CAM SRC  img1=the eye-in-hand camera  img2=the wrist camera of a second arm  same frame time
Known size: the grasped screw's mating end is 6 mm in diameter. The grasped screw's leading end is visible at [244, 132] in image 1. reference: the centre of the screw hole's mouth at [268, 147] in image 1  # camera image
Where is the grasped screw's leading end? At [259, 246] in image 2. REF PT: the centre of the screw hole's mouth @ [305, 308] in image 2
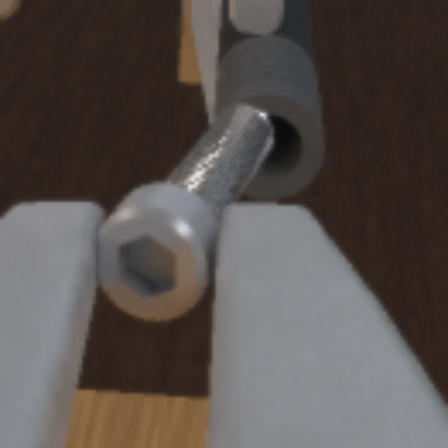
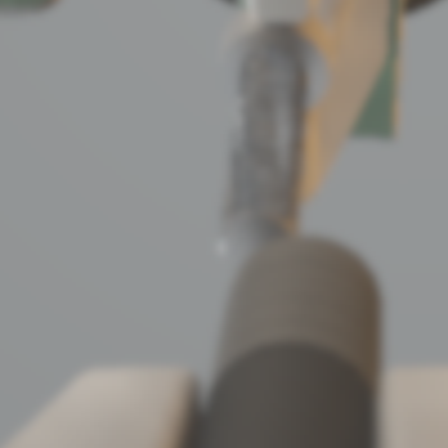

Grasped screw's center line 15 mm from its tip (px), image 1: [198, 196]
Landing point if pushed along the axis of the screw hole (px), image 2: [253, 275]

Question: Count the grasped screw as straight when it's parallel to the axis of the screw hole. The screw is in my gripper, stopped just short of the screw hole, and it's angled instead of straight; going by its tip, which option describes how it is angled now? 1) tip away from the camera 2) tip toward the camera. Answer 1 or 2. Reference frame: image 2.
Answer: 1
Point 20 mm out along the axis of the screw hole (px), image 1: [270, 242]
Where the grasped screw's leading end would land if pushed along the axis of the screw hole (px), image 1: [245, 111]
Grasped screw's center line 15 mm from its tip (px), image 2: [269, 131]
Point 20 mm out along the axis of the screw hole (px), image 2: [317, 206]

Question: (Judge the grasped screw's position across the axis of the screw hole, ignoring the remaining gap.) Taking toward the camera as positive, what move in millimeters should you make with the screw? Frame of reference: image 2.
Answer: -1.9 mm

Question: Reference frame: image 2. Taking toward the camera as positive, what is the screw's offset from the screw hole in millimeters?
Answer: 1.9 mm
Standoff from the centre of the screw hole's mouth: 5.3 mm

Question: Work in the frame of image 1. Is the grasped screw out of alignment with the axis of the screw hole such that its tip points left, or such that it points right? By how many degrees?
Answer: 15° right

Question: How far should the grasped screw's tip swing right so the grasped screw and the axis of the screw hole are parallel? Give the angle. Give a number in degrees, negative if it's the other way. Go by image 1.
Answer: -15
